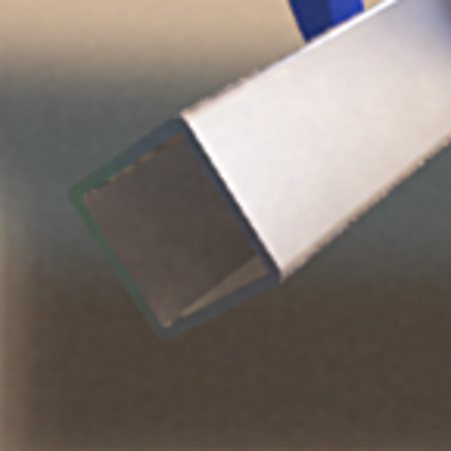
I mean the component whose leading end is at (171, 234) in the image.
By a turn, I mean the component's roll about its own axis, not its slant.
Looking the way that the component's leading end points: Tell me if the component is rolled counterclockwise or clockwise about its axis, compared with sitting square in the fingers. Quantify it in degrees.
clockwise, 12 degrees
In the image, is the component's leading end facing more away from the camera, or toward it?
toward
